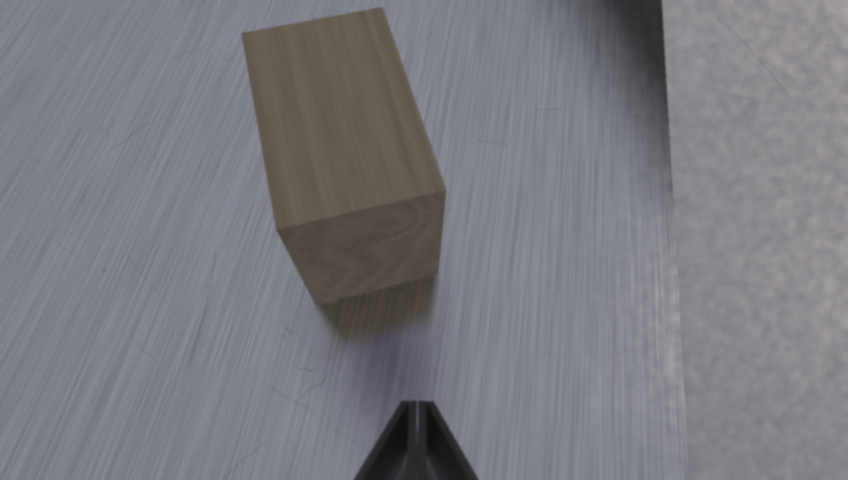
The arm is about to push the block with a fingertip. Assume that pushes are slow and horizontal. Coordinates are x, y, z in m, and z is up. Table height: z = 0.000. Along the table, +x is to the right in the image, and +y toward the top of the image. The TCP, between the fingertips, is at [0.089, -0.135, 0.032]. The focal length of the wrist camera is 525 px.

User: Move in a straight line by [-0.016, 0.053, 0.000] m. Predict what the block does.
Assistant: It slides along with almost no turn.

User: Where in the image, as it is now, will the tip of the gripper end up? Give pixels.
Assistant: [354, 197]

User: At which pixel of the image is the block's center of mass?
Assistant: [347, 163]
